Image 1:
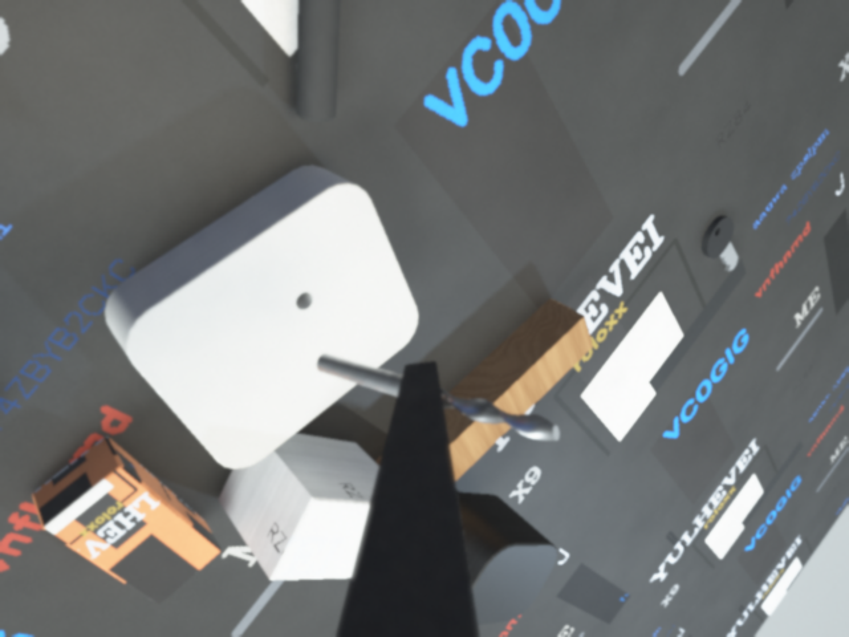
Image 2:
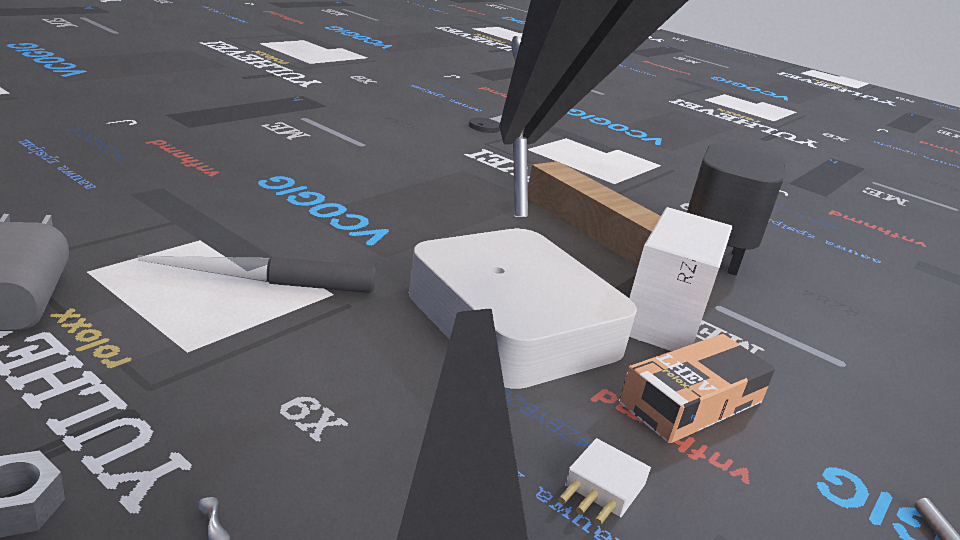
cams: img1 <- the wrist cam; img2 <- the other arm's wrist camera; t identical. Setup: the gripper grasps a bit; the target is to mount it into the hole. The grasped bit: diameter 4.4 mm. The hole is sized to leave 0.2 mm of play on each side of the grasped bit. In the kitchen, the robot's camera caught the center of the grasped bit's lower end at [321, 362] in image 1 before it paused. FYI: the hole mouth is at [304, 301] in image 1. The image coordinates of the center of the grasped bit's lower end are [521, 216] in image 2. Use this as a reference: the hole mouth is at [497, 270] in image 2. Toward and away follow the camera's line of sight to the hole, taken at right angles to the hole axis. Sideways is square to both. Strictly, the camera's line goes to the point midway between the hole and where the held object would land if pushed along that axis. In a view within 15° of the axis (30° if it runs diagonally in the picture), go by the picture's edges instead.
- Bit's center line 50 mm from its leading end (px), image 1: [529, 424]
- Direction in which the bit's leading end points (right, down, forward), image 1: [-0.82, -0.19, 0.54]
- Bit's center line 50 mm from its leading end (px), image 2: [518, 54]
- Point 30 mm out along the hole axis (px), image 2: [512, 189]
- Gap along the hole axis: 24.6 mm
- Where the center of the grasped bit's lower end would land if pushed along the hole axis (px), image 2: [508, 283]
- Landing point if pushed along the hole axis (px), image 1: [272, 317]
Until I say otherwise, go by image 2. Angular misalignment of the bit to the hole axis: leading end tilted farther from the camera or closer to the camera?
Closer
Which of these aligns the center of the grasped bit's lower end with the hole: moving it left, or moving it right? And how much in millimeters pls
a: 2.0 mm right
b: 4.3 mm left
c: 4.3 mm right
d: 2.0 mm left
b
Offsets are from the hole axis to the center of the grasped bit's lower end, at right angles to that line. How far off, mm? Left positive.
-4.3 mm
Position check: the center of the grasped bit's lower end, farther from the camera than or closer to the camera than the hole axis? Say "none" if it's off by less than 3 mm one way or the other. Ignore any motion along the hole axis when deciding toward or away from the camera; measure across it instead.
Closer
